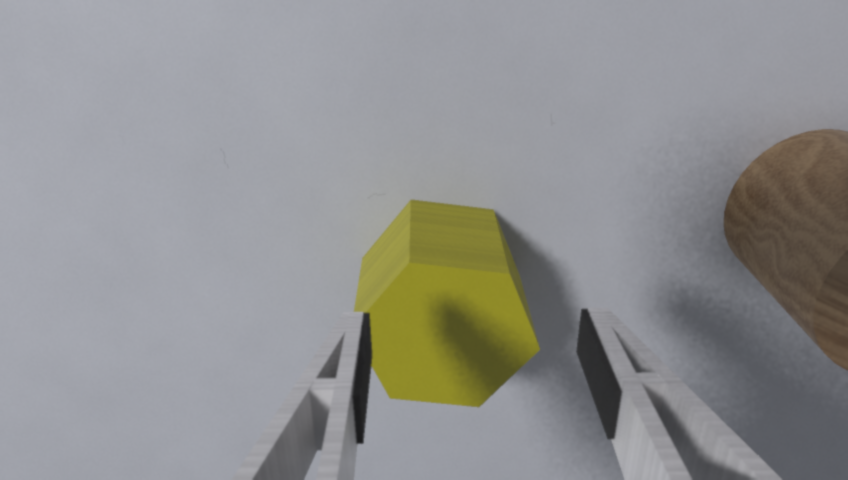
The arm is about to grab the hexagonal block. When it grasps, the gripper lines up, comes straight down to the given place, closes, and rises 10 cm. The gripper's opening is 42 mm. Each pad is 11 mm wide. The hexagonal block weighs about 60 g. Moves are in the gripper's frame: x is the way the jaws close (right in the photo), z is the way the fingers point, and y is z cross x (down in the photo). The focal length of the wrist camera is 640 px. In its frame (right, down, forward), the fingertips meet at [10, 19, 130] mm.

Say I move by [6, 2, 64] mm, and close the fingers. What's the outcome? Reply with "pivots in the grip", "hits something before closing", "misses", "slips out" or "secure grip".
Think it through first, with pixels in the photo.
Open fingertips: [406, 208] and [549, 206]
Their height above the table: 8 mm
Way in: a finger hits the hexagonal block at [401, 278].
Answer: hits something before closing

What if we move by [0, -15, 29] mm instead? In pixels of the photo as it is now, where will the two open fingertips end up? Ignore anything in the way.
[375, 205] and [556, 202]
